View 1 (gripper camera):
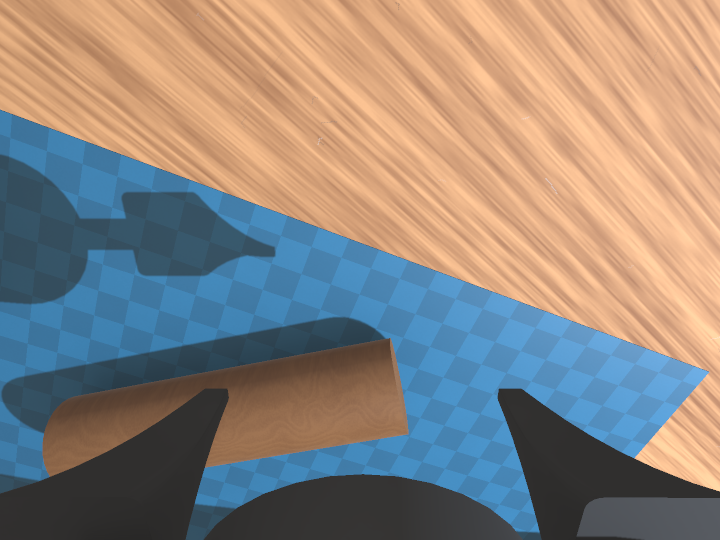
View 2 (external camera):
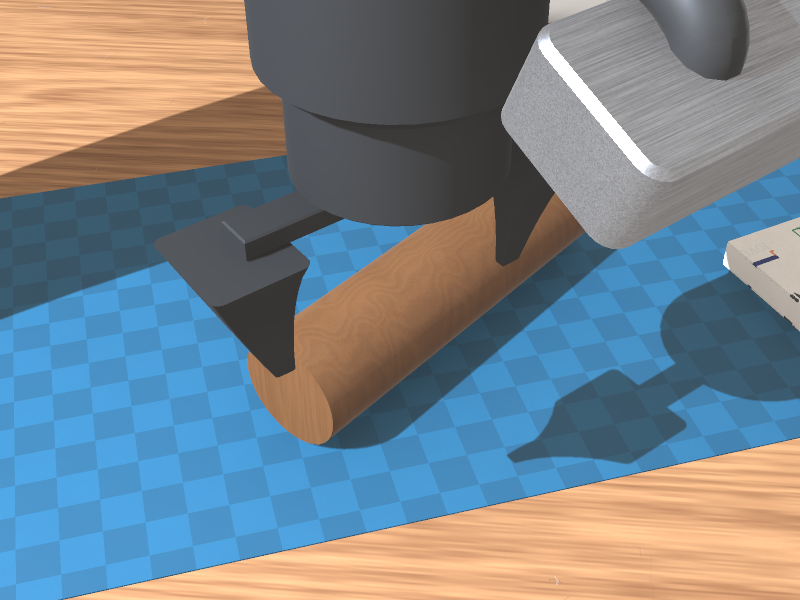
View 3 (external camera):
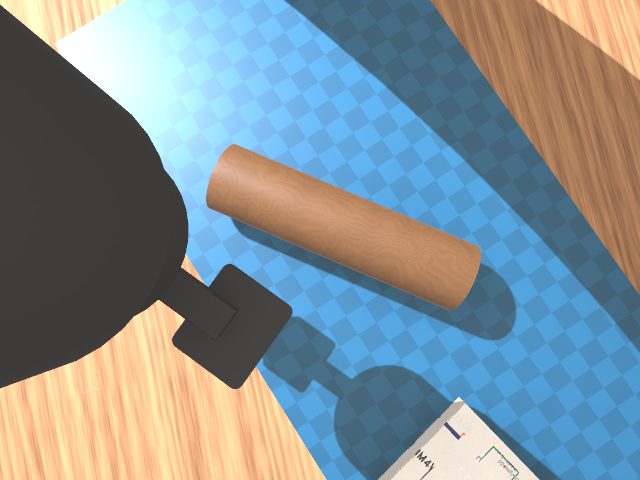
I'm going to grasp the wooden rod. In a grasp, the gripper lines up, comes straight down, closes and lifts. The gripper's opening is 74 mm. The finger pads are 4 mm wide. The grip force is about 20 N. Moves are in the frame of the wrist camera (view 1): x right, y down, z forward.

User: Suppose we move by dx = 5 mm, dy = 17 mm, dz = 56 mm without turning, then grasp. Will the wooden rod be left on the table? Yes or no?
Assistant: Yes

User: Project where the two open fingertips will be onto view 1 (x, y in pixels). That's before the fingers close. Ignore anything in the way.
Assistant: (281, 396) and (465, 396)

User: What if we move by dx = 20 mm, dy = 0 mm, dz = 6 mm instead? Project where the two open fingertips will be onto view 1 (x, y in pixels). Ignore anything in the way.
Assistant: (302, 387) and (559, 387)

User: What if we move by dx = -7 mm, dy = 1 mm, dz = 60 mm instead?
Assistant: (254, 355) and (435, 355)

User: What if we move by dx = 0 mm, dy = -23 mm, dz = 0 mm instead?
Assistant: (228, 310) and (498, 310)

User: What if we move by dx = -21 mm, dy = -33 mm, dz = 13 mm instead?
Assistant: (173, 274) and (416, 273)

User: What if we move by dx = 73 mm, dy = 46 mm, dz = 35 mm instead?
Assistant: (464, 496) and (674, 496)

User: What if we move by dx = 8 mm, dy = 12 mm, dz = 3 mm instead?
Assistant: (258, 432) and (520, 432)

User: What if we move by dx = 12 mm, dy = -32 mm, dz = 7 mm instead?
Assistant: (278, 276) and (533, 276)
